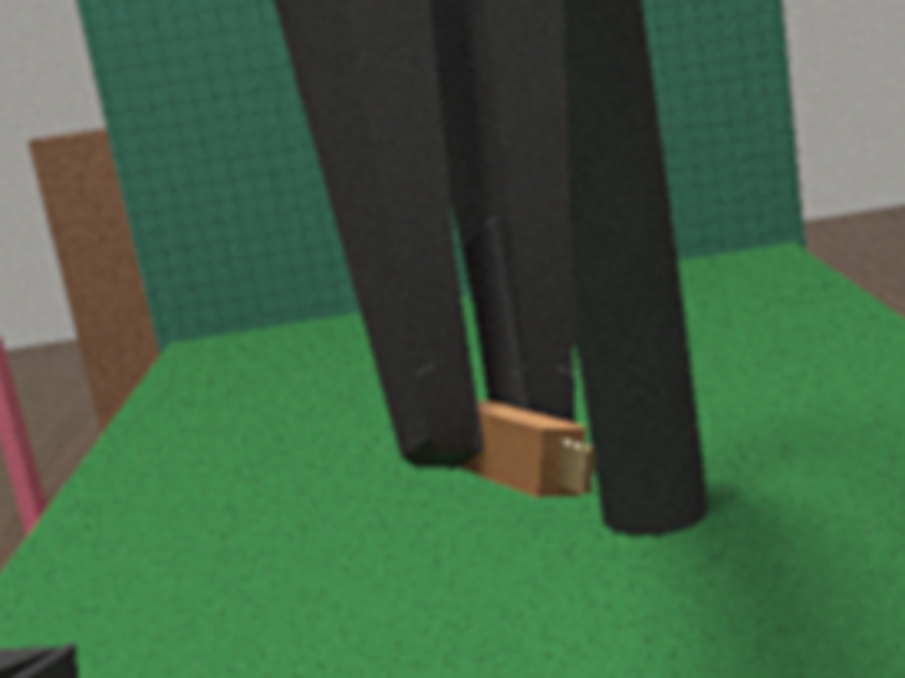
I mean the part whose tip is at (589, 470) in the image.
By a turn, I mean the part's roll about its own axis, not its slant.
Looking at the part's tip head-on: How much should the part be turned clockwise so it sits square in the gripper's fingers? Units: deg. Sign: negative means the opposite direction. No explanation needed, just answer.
0
